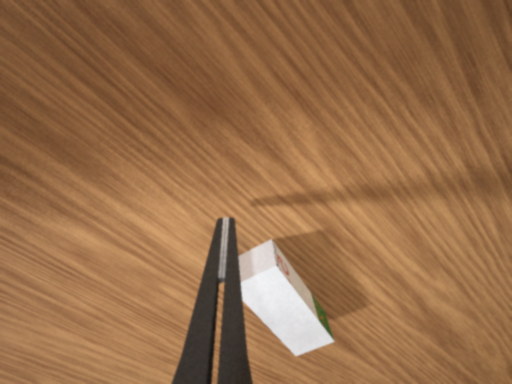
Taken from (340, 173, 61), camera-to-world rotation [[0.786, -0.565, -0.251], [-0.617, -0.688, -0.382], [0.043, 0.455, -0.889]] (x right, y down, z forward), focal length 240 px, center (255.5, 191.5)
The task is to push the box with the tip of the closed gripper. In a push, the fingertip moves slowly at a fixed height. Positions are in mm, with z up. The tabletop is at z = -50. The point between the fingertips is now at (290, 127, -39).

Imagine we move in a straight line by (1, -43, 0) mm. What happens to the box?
It slides, and turns clockwise by about 10° (seen from above).
